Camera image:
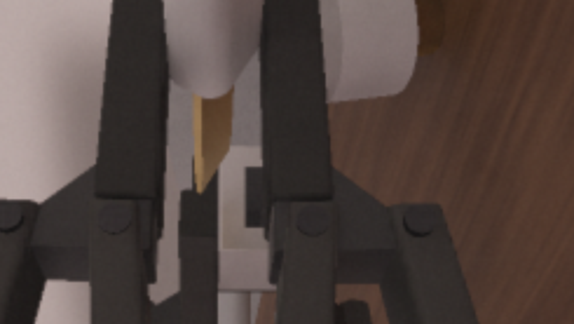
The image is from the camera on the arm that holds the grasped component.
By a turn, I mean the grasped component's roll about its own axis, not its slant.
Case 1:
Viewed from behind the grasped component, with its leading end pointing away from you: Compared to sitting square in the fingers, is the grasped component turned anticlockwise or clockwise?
Clockwise
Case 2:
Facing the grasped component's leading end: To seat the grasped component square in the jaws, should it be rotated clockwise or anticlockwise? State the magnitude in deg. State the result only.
Clockwise, 29°
